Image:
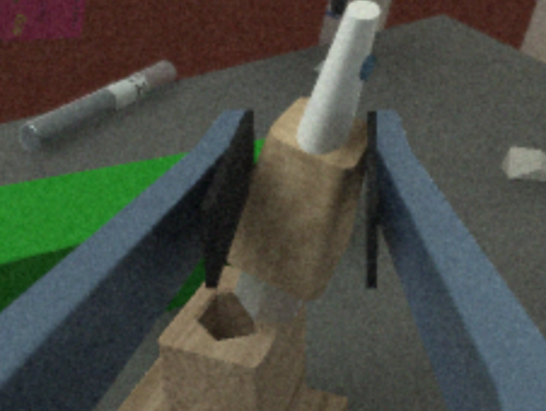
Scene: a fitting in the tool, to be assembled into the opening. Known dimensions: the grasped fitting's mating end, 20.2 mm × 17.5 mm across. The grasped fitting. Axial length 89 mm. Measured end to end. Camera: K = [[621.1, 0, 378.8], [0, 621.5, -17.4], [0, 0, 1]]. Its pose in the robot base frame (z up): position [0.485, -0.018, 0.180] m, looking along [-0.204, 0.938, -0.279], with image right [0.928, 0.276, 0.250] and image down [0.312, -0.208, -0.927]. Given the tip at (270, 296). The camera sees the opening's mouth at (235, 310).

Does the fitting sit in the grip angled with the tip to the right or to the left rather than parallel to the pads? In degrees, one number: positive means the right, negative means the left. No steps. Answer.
-16
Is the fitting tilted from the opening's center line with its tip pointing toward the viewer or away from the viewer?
Away
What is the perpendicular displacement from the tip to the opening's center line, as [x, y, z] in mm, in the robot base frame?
[-10.3, -0.4, -2.6]
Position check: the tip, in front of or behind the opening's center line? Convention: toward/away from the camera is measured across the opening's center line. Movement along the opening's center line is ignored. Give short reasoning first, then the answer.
Tip at (270, 296), opening at (235, 310)
Gap along the axis ≈ 6.9 mm
Pushed straight in, it lands at (271, 317)
Its miss has a component of 12.3 px toward the viewer
Scale that way ≈ 2.59 px/mm
Offset = 12.3 / 2.59 = 4.7 mm
Answer: In front
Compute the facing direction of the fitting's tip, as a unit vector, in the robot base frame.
[-0.06, 0.03, -1.00]
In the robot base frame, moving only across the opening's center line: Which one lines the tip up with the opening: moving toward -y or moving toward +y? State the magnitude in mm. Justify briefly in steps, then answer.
Move to the right ≈ -9.5 mm, along [0.85, 0.48, 0.22]
Move away from the viewer ≈ 4.7 mm, along [-0.47, 0.88, -0.12]
y: -9.5 × 0.48 + 4.7 × 0.88 = -0.4 mm
Answer: -y, 0.4 mm
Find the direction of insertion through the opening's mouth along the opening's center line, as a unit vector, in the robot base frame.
[0.25, 0.00, -0.97]
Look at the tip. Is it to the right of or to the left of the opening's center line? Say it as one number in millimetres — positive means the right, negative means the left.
9.5
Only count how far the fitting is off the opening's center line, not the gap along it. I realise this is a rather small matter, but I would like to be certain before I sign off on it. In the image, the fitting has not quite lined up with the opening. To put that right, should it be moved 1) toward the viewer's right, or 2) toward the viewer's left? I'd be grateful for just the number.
2
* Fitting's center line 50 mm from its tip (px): (318, 148)
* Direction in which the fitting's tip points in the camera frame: [-0.30, 0.90, 0.32]
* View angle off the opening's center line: 50 degrees
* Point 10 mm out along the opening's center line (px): (234, 279)
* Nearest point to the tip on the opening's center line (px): (235, 289)
